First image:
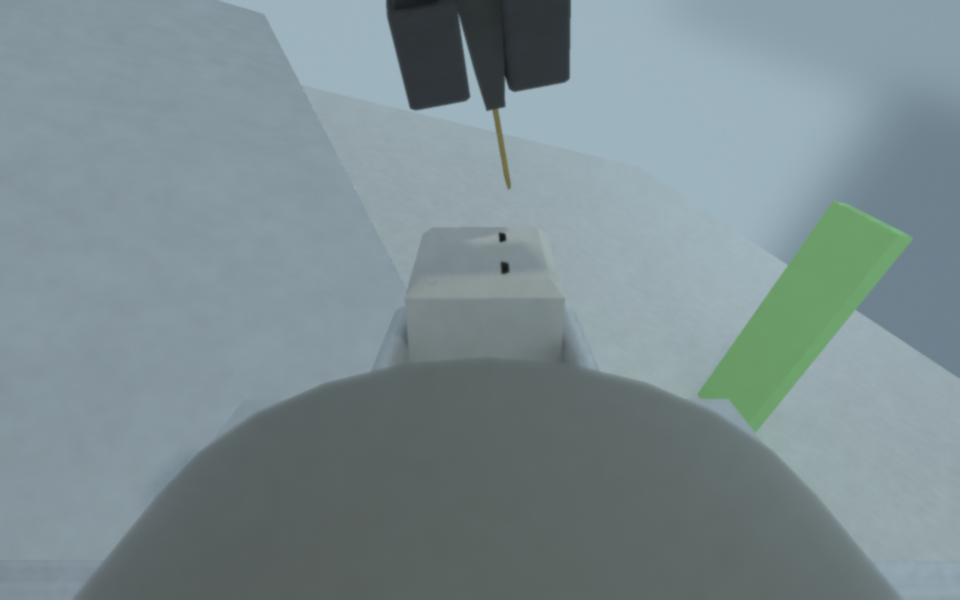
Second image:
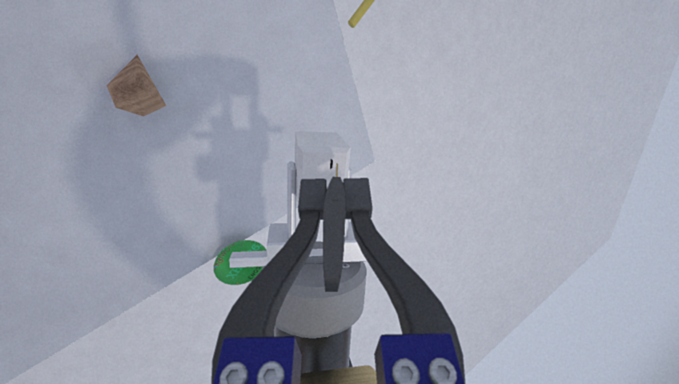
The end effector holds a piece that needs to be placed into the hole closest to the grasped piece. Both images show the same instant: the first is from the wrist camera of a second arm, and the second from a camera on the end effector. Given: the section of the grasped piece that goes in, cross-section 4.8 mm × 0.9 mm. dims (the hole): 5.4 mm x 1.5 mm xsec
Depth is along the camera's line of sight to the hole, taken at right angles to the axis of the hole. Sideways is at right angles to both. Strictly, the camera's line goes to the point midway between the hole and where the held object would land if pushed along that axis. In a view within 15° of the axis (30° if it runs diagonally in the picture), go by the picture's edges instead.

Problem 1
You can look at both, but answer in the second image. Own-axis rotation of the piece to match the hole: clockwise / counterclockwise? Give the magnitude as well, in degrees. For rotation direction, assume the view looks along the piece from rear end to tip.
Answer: 4° clockwise
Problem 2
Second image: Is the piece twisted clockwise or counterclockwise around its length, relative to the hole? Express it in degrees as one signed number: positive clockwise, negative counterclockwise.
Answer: -4
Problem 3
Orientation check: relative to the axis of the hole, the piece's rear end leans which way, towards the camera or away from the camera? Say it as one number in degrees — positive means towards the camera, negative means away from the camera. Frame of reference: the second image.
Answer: -1
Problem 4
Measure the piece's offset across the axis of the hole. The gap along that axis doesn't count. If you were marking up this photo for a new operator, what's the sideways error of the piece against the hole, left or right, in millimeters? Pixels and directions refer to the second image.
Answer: Right, 2 mm
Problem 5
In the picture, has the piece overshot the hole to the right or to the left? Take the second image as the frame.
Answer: It has overshot to the right.
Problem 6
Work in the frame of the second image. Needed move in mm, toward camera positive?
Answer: -1 mm
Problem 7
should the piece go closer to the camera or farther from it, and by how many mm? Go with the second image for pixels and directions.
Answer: farther from the camera, 1 mm
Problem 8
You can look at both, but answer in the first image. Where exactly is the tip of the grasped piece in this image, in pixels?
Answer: x=508, y=185
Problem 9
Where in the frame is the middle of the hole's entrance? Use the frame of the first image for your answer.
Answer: x=502, y=237
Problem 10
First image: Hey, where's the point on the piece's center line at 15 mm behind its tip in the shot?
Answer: x=494, y=105
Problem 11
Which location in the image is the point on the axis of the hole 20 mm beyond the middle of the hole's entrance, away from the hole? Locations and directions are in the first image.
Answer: x=503, y=130
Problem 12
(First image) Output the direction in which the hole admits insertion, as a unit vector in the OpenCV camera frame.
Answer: [0.01, 0.89, 0.46]
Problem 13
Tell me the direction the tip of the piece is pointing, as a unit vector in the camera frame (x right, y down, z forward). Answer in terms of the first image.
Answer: [0.19, 0.80, 0.57]
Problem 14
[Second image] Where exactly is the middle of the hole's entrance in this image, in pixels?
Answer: x=331, y=164
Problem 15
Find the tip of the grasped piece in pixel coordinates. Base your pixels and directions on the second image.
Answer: x=337, y=166
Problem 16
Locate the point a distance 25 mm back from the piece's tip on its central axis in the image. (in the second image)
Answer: x=335, y=193
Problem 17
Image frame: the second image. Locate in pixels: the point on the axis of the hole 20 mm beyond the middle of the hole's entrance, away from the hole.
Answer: x=338, y=177
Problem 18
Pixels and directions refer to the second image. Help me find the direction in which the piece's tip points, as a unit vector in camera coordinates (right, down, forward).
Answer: [0.02, -0.49, 0.87]
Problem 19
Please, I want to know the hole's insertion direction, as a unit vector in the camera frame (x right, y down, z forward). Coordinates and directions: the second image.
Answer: [-0.17, -0.37, 0.91]
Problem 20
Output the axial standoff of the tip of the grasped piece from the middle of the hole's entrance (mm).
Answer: 10
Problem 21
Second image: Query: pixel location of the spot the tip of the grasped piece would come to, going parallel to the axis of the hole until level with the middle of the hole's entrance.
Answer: x=333, y=161
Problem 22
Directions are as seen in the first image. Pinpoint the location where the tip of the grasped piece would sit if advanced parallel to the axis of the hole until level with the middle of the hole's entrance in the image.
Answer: x=507, y=234
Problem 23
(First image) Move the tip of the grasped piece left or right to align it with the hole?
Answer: Left
